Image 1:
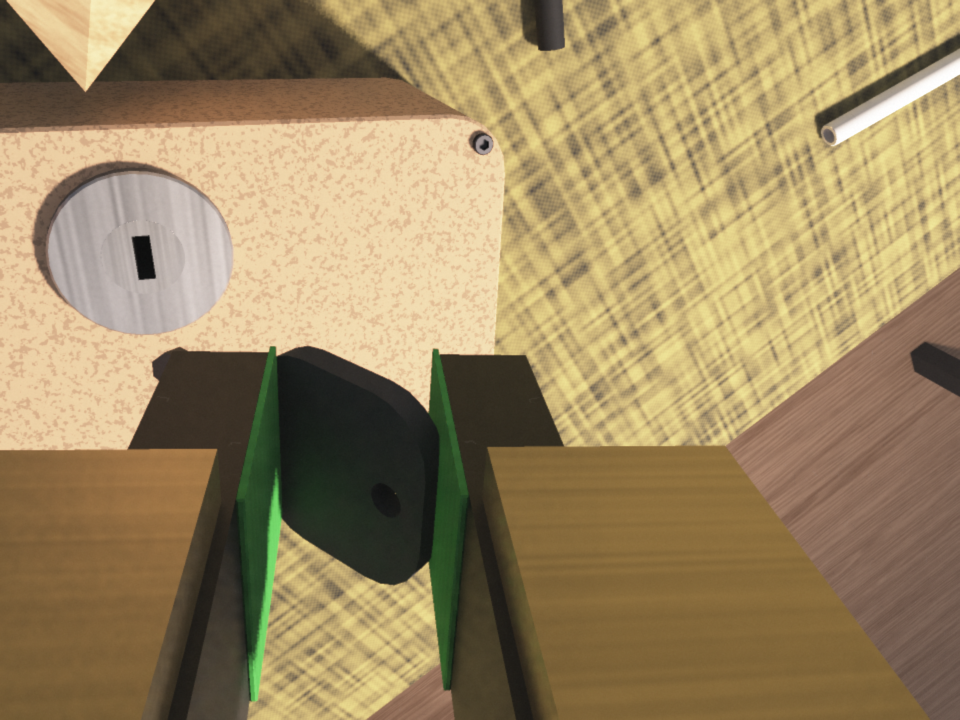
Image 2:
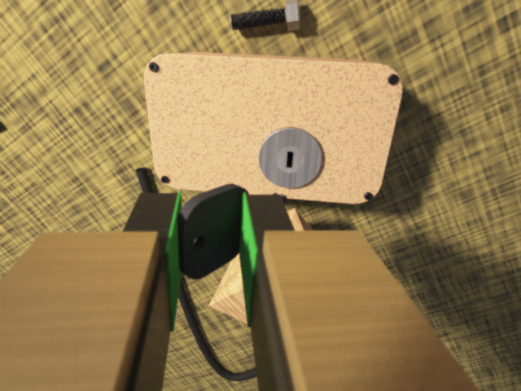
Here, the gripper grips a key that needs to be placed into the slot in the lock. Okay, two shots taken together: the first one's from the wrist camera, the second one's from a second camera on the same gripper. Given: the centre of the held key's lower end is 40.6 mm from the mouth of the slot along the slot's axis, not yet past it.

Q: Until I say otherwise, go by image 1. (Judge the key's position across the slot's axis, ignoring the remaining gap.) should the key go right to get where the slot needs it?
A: no
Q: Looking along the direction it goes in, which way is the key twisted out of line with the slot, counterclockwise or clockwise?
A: It's twisted 2.4° clockwise out of line.
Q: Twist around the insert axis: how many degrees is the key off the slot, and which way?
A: 2.4°, clockwise
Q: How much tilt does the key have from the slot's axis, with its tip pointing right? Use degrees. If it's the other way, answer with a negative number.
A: -33.5
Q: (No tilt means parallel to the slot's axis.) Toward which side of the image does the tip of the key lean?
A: Left
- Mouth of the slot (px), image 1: (144, 257)
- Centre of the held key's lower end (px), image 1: (159, 366)
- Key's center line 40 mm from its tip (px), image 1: (400, 496)
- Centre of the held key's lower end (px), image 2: (284, 197)
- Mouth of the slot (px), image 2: (289, 159)
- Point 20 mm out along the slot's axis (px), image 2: (288, 175)
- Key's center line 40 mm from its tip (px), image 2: (193, 241)
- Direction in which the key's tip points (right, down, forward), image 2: [0.64, -0.28, 0.72]
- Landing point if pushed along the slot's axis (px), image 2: (287, 159)
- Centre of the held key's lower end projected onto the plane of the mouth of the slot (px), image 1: (149, 257)
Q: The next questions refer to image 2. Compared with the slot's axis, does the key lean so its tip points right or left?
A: Right
